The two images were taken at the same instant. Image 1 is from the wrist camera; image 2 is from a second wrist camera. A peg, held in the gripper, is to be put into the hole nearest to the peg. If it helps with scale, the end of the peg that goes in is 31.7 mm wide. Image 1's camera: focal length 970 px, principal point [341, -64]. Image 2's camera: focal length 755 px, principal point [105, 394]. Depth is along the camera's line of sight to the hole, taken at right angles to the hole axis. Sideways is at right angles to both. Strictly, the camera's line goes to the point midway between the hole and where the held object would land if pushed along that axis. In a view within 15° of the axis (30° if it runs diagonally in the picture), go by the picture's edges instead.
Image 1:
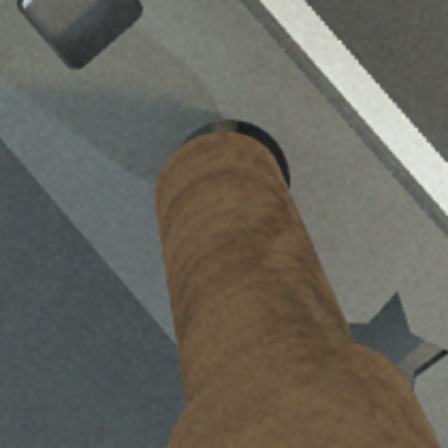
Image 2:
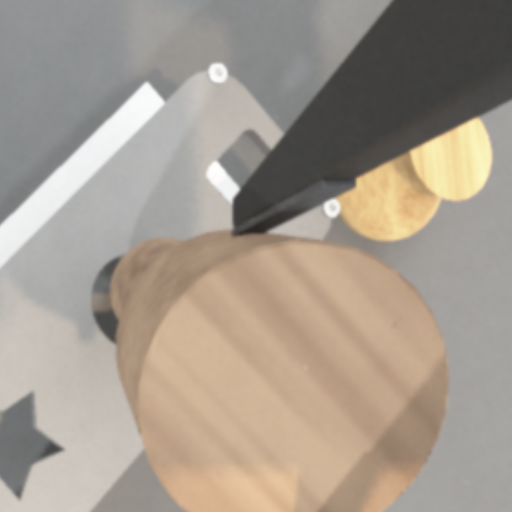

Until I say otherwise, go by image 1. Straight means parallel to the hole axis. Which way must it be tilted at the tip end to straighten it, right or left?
right
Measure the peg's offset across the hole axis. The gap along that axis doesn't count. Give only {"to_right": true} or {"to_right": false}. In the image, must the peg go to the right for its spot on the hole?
{"to_right": true}
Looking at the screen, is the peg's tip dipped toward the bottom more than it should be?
No
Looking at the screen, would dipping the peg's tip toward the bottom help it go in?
Yes
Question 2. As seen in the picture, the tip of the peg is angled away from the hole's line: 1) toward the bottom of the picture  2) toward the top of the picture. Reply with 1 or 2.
2
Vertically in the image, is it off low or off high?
High
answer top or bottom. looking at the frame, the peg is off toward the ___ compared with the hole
top
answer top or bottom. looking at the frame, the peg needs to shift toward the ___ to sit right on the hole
bottom
